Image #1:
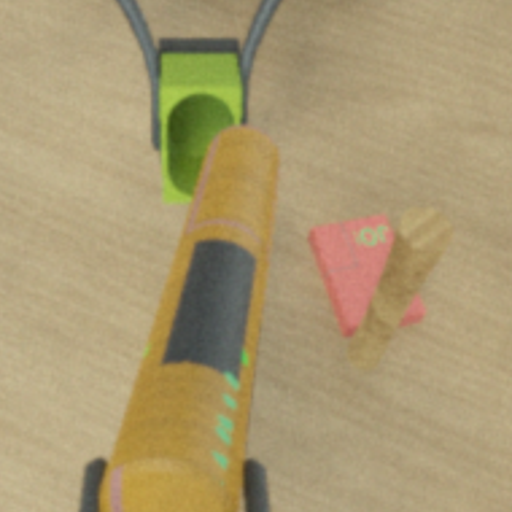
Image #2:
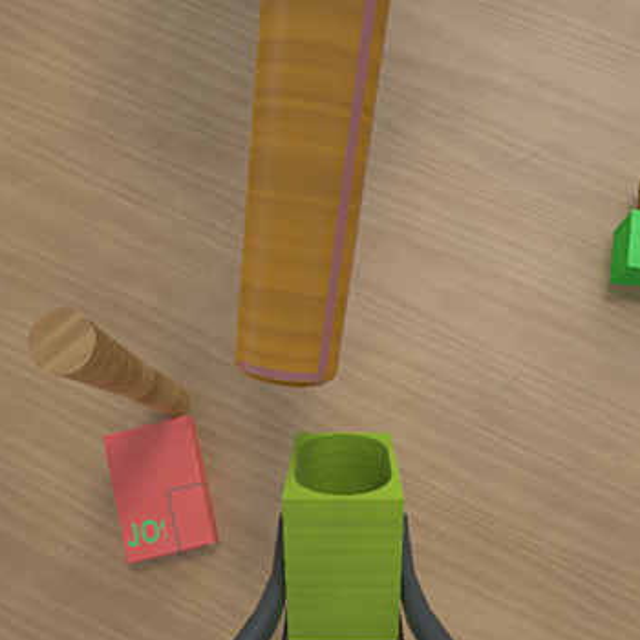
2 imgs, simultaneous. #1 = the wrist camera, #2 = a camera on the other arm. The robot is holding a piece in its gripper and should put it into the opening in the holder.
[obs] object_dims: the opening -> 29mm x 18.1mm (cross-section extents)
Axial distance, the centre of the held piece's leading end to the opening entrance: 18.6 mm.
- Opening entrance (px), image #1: [200, 147]
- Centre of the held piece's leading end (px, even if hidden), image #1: [242, 180]
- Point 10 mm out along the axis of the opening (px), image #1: [201, 162]
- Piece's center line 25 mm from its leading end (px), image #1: [232, 224]
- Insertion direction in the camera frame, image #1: [0.00, -0.58, 0.81]
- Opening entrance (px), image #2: [343, 461]
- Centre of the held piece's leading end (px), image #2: [288, 365]
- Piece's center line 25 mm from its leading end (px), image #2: [304, 219]
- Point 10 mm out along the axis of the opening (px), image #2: [343, 412]
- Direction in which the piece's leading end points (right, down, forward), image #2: [-0.14, 0.91, 0.38]
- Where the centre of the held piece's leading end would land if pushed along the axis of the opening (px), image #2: [292, 458]
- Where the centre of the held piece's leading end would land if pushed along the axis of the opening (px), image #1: [238, 151]
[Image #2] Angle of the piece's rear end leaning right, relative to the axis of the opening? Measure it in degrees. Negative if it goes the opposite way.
8
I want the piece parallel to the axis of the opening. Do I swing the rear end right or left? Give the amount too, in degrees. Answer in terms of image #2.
8° left
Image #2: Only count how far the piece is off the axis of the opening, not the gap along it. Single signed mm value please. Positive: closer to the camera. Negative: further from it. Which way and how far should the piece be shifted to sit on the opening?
1.7
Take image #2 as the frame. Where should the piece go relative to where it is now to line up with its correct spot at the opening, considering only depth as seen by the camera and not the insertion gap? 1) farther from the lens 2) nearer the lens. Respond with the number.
2
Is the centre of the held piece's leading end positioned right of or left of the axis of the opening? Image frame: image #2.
Left
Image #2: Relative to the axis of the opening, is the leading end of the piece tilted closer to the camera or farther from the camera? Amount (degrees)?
1° farther
